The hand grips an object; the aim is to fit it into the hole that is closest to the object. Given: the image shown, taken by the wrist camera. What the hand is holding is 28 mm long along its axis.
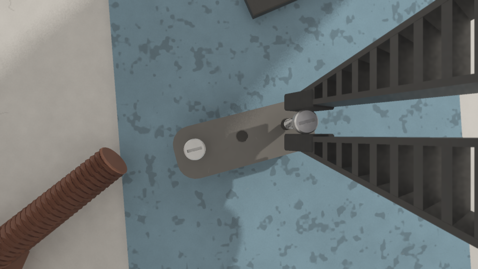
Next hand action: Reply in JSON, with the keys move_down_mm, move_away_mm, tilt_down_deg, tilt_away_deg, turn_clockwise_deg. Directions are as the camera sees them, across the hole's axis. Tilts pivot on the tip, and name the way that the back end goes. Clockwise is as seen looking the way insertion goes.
{"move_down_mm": 0.1, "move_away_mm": -0.3, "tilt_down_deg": 0, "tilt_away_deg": 1, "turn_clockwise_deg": 0}
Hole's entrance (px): (286, 124)
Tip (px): (288, 124)
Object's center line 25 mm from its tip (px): (304, 121)
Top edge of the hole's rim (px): (285, 118)
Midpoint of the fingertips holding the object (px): (295, 122)
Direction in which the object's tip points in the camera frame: [-0.08, 0.00, 1.00]
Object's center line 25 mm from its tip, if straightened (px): (304, 121)
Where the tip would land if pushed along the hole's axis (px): (287, 124)
